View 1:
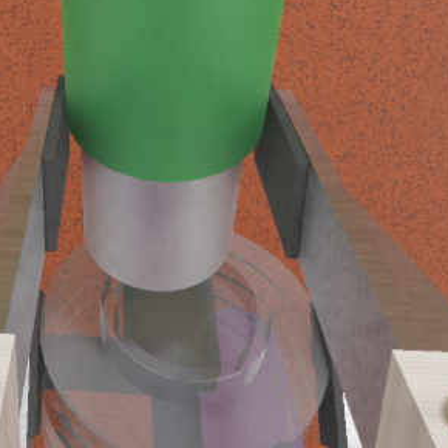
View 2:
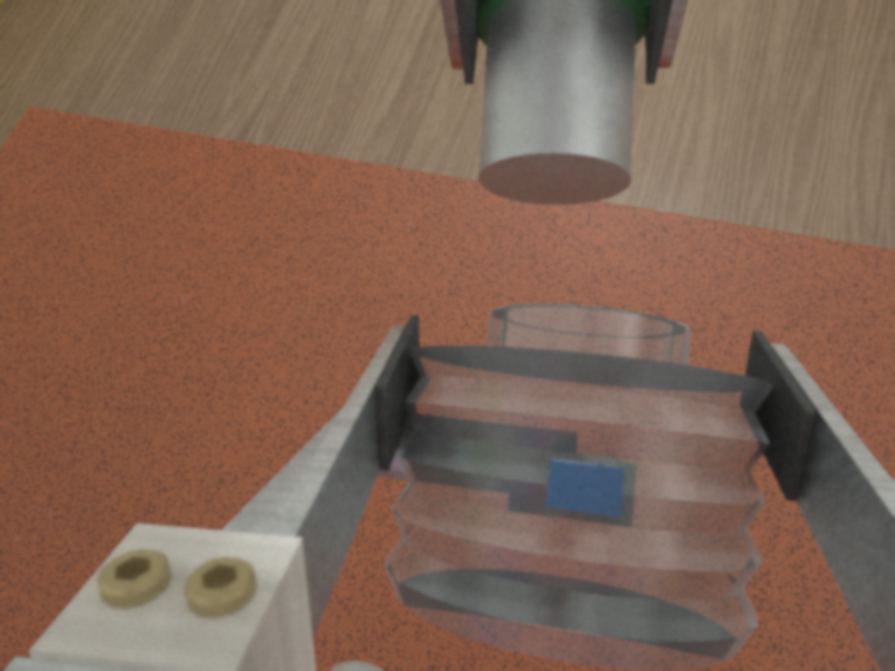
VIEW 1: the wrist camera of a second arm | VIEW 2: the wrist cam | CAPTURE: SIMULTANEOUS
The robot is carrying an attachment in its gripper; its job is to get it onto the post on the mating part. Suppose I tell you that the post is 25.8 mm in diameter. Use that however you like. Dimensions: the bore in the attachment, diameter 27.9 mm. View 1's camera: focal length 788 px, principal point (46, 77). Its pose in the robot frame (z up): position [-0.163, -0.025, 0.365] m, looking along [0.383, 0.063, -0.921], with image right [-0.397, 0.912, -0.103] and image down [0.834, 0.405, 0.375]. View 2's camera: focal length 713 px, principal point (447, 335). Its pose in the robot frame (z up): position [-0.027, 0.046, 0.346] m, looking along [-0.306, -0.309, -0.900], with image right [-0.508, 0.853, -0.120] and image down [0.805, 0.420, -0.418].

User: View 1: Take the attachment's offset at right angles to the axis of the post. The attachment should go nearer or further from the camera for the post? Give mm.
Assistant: Nearer, 2.5 mm.
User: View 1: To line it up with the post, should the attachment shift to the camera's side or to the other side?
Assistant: the camera's side
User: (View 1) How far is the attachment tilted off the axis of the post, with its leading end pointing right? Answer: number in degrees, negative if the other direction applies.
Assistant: +3.0
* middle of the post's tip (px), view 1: (156, 229)
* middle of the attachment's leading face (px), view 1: (186, 303)
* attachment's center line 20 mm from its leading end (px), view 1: (175, 358)
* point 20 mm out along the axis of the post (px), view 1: (152, 297)
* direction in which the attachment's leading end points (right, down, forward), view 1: [0.00, -0.77, -0.64]
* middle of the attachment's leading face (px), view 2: (587, 322)
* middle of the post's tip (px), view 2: (553, 181)
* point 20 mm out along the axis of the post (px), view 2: (548, 296)
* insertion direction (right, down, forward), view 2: [0.06, -0.99, 0.12]
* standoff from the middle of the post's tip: 23.9 mm
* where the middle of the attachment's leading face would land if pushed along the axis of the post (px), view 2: (592, 185)
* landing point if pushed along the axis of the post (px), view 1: (194, 223)
